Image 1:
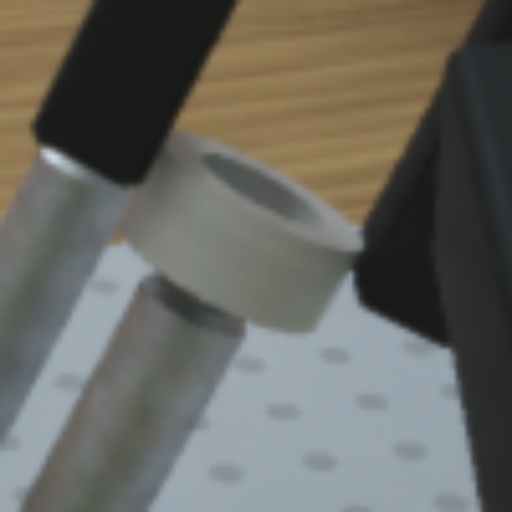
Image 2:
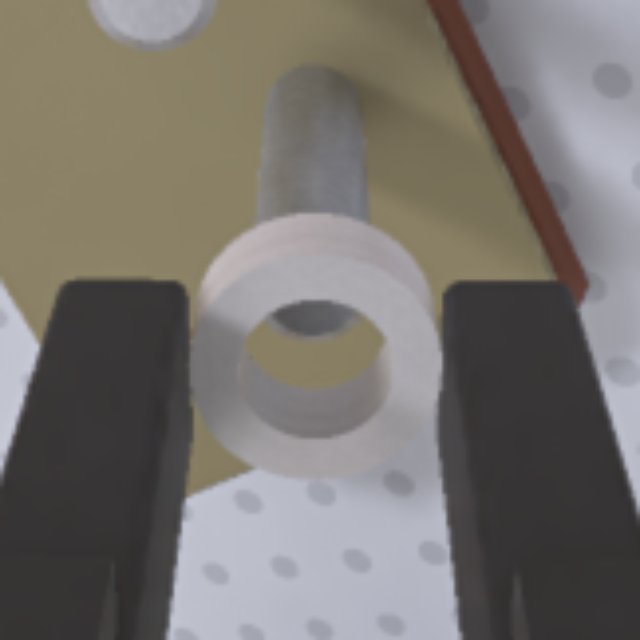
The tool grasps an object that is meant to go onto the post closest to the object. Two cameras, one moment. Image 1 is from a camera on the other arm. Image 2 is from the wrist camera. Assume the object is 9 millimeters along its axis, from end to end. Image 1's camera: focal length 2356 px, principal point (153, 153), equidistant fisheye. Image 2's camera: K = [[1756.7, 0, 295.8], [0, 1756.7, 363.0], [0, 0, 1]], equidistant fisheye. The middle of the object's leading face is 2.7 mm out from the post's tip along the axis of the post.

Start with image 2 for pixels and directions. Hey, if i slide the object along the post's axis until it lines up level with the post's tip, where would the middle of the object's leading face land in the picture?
(314, 309)

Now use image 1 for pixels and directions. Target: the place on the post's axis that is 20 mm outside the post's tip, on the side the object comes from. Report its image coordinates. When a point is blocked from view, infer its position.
(305, 100)

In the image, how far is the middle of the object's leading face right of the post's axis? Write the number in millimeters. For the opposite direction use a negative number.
0.4

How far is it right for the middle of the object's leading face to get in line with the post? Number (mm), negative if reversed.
-0.4

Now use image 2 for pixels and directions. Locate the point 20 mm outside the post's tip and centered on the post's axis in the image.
(311, 405)

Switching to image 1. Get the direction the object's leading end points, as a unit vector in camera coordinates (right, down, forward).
[-0.47, 0.86, 0.22]

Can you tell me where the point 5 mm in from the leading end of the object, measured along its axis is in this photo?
(242, 226)

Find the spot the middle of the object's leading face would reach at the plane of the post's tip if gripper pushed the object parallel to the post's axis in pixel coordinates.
(202, 300)

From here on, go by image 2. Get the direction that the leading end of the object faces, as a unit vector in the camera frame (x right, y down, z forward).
[-0.01, -0.45, 0.89]

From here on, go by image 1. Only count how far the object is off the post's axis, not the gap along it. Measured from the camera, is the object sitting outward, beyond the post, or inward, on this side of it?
Inward

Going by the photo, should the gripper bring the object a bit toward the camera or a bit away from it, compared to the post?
A bit away from the camera, 1.6 mm.

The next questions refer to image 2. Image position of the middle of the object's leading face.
(314, 323)

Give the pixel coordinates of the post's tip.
(312, 292)

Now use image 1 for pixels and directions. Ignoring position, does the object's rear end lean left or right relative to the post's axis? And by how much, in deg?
Right, 0.9°

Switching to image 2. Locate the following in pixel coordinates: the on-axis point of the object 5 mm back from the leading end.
(315, 349)

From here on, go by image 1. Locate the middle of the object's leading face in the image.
(216, 274)

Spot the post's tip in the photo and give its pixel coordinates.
(200, 294)

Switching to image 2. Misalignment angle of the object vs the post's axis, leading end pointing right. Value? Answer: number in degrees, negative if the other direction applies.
-1.0

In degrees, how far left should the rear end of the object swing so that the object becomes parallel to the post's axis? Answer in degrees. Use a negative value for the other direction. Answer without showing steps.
1.0
